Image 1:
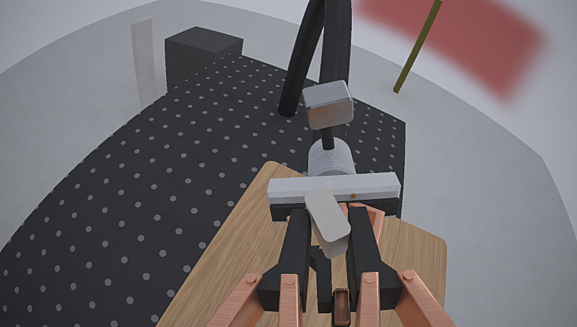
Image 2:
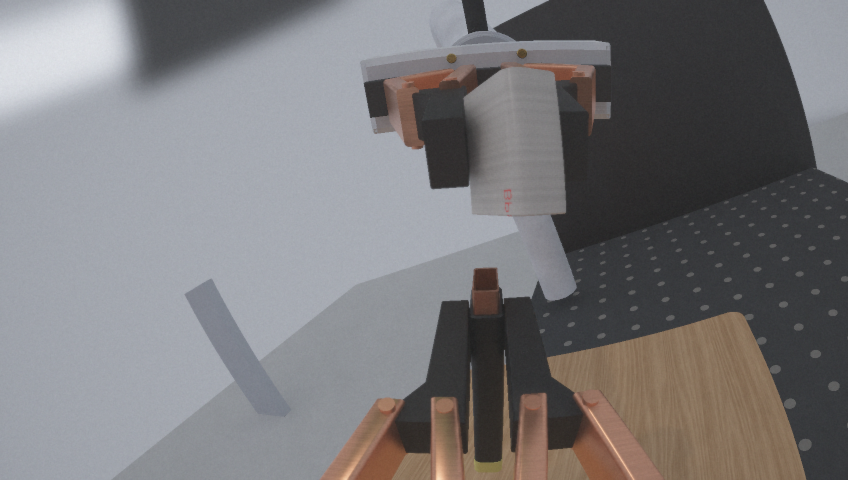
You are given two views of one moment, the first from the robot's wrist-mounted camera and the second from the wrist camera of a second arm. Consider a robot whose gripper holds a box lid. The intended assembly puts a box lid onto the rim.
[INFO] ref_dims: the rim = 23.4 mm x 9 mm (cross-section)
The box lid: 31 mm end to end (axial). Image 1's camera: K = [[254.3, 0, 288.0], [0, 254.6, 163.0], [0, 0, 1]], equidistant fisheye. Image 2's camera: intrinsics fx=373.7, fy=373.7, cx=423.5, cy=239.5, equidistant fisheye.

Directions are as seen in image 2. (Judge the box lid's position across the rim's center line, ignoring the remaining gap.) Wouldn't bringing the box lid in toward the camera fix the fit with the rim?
No

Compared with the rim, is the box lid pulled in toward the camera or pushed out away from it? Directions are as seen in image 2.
Pulled in

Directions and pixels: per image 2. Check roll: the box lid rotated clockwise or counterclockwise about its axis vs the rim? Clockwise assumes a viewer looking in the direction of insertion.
counterclockwise

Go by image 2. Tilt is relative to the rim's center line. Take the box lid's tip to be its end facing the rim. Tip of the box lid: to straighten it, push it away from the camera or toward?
Away

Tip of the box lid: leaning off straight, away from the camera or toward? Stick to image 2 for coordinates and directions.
Toward

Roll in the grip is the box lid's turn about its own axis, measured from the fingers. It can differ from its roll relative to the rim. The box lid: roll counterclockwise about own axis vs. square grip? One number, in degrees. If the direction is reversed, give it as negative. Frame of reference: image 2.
25

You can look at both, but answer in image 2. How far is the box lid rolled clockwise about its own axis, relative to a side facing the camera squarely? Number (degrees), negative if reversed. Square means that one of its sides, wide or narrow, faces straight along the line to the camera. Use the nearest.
-29
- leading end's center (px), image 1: (328, 235)
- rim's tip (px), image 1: (342, 305)
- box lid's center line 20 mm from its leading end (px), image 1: (327, 222)
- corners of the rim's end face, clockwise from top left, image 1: (334, 288), (348, 287), (349, 323), (334, 323)
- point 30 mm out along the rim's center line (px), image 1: (344, 292)
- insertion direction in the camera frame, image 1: [0.14, 0.71, 0.69]
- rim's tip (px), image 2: (485, 278)
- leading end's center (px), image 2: (515, 213)
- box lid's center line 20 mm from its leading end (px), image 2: (509, 131)
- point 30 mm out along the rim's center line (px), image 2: (480, 194)
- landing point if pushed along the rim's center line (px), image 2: (517, 325)
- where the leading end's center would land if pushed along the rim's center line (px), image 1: (328, 256)
